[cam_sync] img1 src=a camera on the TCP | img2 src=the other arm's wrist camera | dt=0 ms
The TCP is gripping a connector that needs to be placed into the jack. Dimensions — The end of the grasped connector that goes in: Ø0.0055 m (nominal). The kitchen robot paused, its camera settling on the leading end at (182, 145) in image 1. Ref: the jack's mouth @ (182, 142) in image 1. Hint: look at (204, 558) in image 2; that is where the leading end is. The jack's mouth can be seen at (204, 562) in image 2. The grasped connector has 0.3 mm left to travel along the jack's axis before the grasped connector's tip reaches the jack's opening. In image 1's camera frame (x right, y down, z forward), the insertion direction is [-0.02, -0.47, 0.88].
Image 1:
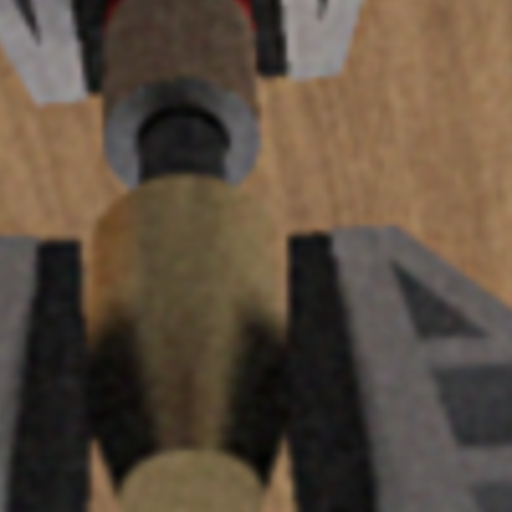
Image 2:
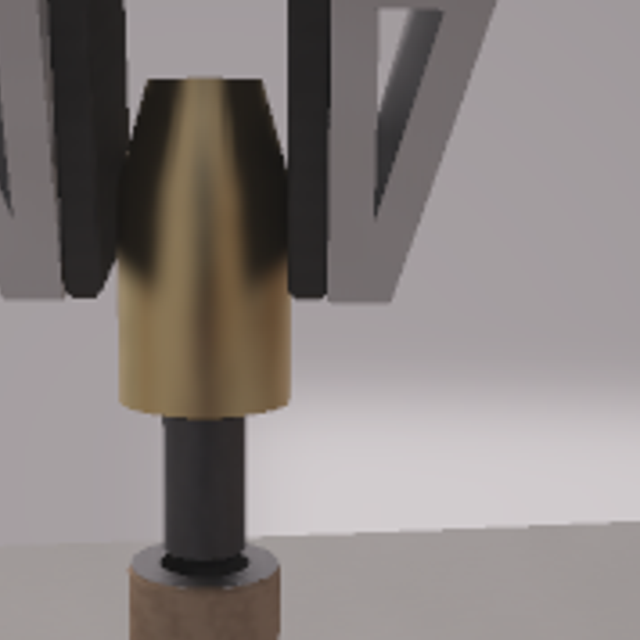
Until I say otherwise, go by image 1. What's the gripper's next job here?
It's lined up and straight, so push it straight in.
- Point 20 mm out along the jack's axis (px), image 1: (187, 347)
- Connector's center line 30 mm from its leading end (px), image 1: (191, 478)
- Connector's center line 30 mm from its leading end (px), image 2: (204, 105)
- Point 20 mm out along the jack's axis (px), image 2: (204, 266)
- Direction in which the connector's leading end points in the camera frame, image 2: [0.00, 0.96, 0.28]
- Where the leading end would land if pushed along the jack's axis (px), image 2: (204, 562)
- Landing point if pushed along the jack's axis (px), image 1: (182, 142)
